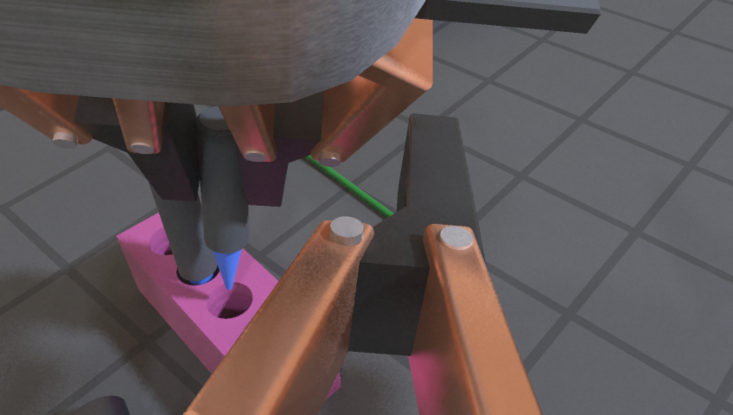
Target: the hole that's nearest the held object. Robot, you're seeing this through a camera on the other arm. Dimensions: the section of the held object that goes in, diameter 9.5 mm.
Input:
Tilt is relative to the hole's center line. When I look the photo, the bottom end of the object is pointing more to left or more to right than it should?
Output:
left
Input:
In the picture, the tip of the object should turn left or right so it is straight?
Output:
right
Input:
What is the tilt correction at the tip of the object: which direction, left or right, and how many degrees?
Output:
Right, 8°
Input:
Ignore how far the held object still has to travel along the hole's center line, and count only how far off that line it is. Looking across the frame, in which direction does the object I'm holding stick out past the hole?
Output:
To the right.
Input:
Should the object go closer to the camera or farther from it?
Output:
Farther
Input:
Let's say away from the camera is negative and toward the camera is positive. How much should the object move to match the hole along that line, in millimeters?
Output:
-1 mm
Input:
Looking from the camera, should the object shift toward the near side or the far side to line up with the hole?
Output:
Far side
